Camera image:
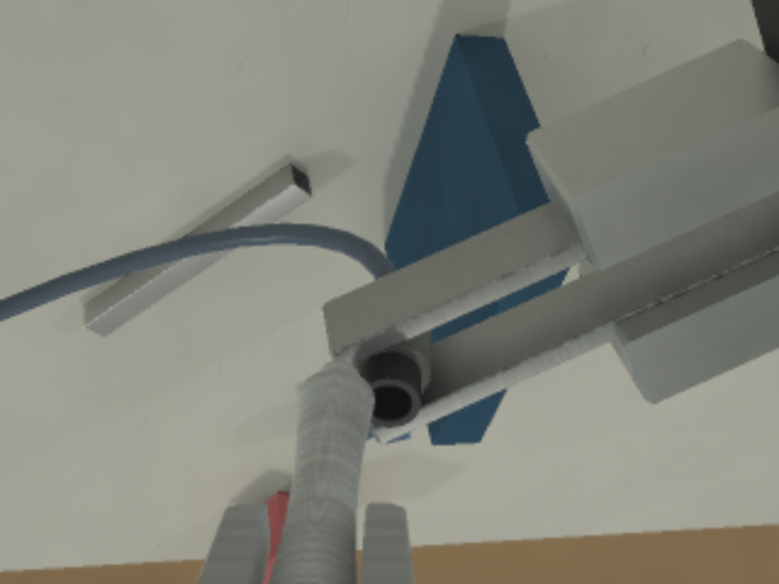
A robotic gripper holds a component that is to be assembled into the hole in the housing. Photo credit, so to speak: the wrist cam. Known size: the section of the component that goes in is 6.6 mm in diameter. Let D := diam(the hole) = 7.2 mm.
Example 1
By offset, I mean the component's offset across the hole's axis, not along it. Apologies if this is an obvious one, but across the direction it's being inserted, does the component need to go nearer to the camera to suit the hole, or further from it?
further
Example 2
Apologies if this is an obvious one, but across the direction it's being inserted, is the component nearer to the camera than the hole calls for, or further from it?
nearer
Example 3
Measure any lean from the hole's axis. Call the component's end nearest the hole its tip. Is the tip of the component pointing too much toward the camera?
No
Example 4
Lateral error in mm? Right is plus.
-8.3 mm
